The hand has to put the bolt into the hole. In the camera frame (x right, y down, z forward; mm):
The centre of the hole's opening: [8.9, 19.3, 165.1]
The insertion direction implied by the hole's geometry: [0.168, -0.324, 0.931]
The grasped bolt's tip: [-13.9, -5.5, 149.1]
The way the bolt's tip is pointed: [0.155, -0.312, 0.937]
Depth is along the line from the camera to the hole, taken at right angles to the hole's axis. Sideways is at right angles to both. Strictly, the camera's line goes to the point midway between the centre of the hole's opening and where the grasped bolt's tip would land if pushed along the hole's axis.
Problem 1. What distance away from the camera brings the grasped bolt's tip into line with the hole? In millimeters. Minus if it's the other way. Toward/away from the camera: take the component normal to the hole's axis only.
17.1

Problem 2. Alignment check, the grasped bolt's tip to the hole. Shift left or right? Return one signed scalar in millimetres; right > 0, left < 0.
31.4

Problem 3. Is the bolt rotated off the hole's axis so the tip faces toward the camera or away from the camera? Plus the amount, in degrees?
Away, 1 degree
